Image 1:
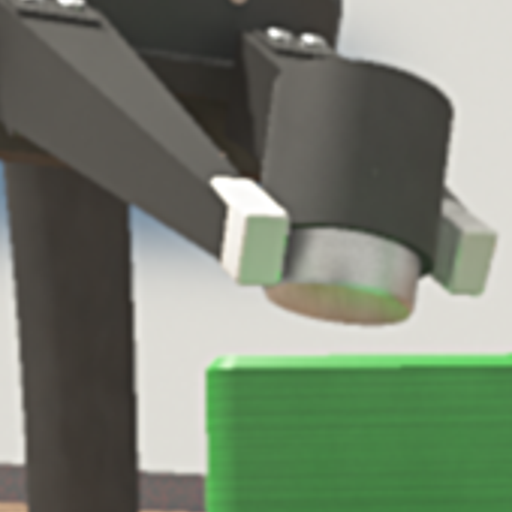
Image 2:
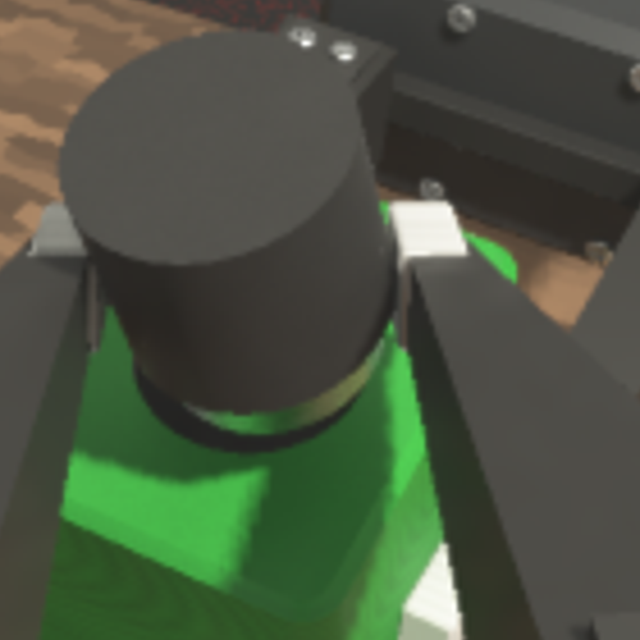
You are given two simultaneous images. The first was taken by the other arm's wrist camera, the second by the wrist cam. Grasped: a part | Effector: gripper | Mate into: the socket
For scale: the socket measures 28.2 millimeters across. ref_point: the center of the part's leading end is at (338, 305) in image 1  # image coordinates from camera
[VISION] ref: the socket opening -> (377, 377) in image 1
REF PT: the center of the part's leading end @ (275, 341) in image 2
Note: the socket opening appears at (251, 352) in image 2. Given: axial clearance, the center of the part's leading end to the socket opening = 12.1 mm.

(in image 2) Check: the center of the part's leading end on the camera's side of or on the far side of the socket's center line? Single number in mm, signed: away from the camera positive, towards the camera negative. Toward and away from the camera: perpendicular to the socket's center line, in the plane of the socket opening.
-7.5

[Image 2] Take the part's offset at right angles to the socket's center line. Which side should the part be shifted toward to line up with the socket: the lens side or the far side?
the far side

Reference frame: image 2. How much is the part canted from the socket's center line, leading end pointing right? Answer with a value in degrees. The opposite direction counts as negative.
9

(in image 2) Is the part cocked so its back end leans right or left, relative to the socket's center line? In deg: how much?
9° left
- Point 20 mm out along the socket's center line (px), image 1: (375, 249)
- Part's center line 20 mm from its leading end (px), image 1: (354, 184)
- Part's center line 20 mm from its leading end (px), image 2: (237, 229)
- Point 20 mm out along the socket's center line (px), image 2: (244, 244)
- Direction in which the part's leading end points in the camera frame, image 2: [0.19, 0.64, 0.75]
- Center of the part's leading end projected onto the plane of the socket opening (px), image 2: (278, 403)
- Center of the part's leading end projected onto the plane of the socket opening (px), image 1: (339, 381)

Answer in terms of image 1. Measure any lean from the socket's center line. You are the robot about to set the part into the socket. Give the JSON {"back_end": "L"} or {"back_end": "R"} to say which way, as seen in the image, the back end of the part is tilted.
{"back_end": "R"}

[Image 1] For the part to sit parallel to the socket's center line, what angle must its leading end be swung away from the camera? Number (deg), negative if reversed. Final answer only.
5

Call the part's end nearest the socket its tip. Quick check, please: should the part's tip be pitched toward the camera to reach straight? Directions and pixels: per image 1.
No
